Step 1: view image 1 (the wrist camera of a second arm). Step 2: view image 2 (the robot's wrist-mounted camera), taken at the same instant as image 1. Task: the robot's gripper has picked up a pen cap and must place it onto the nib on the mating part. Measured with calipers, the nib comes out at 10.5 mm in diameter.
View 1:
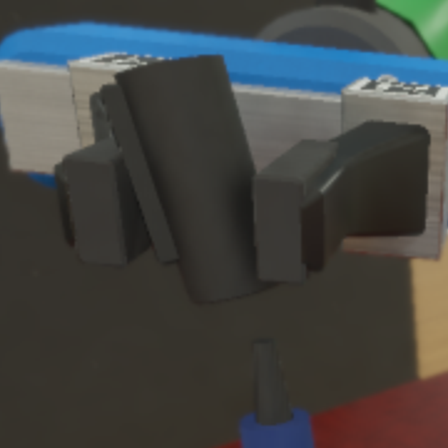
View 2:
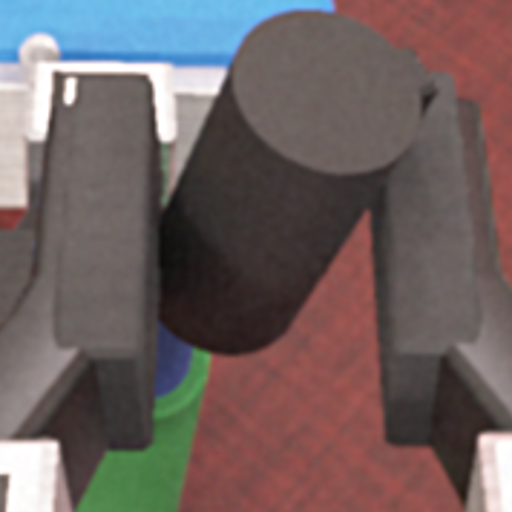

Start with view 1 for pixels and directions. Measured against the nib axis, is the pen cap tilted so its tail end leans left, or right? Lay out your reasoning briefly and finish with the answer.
Lower end at (239, 290)
20 mm back along its center line: (193, 142)
If it were straight, that would be at (216, 139)
The difference has a component of 24.2 px left
At about 7.9 px/mm, that's 24.2 / 7.9 = 3.1 mm
Its tail end leans asin(3.1 / 20) = 9° that way, so its lower end points right
Final answer: Left

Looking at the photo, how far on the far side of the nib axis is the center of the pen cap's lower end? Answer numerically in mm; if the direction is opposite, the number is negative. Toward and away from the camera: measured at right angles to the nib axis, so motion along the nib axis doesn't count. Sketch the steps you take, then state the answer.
View 1: lower end at (239, 290), nib at (263, 340)
View 2: lower end at (221, 282), nib at (159, 221)
Let g be the gap along the axis, d the offset away from view 1's camera, and s the offset to the right in view 1
s ≈ -2.2 mm
In view 1 it looks 7.3 mm out along the axis: 0.97 g + 0.23 d = 7.3
In view 2 it looks -4.4 mm out along the axis: 0.49 g - 0.8 d - 0.34 s = -4.4
Solving: g = 5.2 mm, d = 9.6 mm
Final answer: +9.6

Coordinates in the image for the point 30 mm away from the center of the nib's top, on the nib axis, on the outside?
(229, 97)

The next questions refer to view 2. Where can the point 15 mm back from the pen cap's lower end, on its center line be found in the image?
(270, 192)

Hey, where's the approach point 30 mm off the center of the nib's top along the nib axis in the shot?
(186, 22)

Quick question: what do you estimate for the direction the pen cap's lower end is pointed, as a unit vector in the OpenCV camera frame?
[-0.28, 0.55, 0.79]

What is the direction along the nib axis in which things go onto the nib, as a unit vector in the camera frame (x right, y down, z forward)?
[-0.12, 0.56, 0.82]

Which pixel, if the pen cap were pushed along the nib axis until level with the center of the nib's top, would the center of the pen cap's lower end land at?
(215, 309)

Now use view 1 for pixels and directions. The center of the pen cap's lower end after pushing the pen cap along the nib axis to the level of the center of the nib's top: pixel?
(244, 326)

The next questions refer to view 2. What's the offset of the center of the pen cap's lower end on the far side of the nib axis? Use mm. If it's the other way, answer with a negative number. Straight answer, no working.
-7.7

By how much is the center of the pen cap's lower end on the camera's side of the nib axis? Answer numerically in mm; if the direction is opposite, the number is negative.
+7.7

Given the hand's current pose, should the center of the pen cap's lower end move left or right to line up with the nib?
Left
